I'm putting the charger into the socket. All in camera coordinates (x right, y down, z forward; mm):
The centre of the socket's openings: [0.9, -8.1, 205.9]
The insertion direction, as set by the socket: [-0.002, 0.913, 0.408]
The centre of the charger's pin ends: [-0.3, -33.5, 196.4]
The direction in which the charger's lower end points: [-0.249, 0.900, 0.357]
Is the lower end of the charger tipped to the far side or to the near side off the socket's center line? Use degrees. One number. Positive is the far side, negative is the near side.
-2
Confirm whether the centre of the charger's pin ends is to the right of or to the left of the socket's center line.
Left
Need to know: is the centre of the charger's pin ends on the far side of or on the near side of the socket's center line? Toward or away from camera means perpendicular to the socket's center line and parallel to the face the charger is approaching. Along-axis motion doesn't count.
Far side
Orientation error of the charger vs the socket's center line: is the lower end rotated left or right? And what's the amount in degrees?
Left, 14°
